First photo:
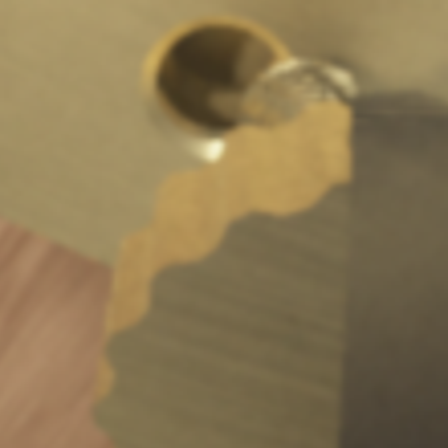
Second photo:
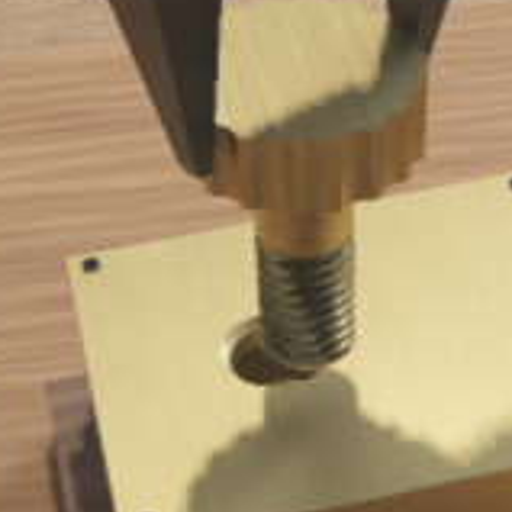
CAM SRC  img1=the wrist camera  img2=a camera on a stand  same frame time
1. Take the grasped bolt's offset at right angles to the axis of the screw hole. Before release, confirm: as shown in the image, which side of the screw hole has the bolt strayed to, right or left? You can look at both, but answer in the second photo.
Right
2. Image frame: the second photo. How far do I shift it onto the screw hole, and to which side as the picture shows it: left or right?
6.5 mm to the left
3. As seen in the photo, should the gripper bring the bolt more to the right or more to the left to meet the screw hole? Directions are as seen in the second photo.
It should bring it more to the left.
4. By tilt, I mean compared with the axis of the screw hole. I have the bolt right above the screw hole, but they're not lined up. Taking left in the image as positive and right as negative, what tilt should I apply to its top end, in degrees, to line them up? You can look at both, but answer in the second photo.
4°
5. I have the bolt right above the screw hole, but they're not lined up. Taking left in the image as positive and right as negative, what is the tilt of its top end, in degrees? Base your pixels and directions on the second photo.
-4°
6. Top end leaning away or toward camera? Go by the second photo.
toward
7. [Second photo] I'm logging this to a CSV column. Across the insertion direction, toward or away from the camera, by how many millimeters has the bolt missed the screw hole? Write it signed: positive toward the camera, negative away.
11.0
